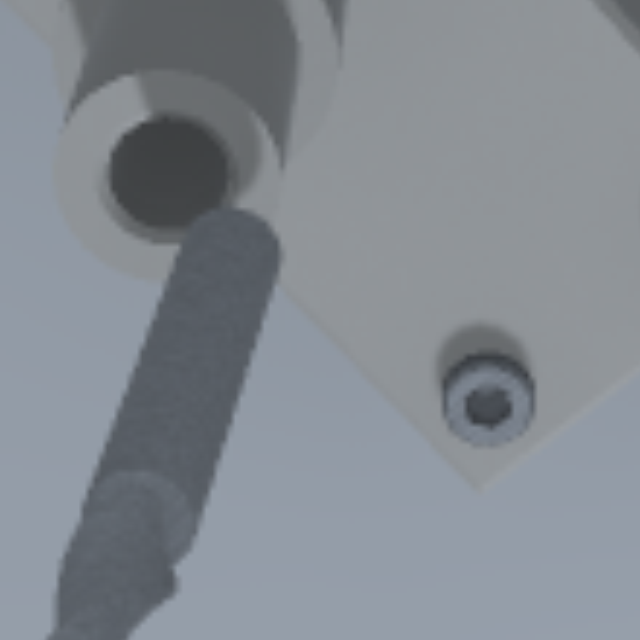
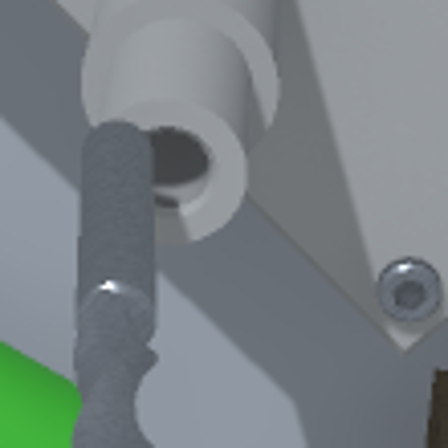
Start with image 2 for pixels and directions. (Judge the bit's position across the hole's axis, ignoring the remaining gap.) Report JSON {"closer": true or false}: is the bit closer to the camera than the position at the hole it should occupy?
{"closer": true}
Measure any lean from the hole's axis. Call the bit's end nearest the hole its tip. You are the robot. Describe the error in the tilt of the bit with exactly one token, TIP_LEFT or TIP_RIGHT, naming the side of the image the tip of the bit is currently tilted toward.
TIP_LEFT
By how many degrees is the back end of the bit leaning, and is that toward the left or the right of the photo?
3.6°, toward the right.
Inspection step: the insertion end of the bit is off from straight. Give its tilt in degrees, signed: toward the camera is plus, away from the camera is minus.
-1.8°
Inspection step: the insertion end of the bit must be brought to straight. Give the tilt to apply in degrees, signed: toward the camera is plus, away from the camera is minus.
1.8°
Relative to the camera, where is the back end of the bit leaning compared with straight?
Toward the camera
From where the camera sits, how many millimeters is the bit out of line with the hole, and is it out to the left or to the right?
3.8 mm, to the left
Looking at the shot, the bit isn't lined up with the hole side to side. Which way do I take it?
Right
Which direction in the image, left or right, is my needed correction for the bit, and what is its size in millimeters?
Right, 3.8 mm
